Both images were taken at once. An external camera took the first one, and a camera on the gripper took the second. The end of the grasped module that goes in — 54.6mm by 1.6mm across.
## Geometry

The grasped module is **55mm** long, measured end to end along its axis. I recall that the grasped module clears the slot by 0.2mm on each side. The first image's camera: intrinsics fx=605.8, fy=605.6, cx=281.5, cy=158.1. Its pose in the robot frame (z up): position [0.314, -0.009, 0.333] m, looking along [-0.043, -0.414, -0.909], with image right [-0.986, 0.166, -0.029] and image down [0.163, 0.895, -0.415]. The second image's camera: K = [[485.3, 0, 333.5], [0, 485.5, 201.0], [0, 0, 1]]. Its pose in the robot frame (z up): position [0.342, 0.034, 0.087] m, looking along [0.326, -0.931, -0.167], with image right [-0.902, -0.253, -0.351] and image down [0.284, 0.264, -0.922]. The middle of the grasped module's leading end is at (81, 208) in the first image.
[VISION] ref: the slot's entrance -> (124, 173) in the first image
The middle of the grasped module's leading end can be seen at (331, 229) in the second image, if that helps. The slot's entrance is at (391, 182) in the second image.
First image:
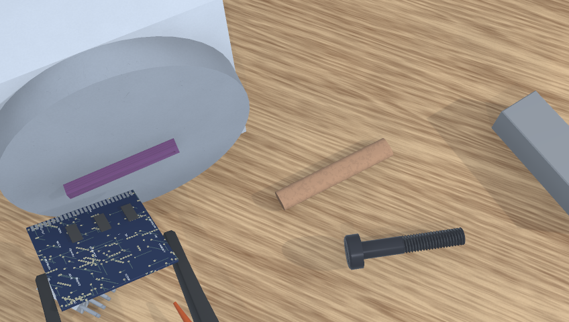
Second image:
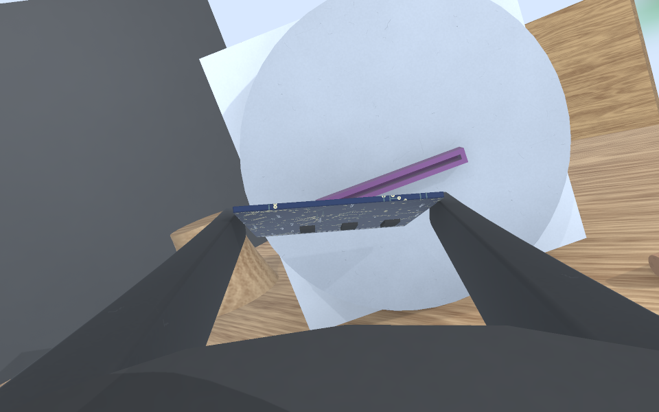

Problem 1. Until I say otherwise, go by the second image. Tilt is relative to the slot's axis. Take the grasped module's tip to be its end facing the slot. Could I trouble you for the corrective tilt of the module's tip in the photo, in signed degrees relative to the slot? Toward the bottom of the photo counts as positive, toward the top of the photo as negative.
-21°
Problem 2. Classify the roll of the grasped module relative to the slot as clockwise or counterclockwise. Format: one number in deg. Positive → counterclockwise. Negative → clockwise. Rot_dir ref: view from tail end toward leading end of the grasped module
-16
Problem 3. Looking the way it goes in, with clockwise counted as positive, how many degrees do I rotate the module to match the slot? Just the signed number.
-16
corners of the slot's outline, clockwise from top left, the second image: (322, 205), (459, 154), (461, 159), (323, 210)
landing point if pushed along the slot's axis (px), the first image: (78, 200)
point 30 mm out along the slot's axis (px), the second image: (402, 196)
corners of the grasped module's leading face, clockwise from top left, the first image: (27, 227), (131, 189), (131, 191), (28, 229)
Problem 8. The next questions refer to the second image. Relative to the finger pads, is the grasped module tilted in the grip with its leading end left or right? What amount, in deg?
4 degrees left
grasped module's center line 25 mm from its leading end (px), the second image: (334, 219)
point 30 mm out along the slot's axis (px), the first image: (144, 224)
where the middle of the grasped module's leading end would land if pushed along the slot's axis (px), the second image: (331, 226)
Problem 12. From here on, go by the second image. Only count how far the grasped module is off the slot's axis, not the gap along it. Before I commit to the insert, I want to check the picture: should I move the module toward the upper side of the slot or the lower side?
Move it toward the upper side in the picture.
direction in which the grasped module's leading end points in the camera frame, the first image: [-0.54, -0.56, 0.63]
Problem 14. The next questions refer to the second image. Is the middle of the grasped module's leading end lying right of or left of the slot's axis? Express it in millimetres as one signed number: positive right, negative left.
-22.2
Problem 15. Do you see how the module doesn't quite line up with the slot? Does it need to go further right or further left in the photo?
It needs to go further right.
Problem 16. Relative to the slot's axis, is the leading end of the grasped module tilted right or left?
left
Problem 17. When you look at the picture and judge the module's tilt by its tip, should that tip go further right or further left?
The tip should go further right.
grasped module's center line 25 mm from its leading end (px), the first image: (99, 241)
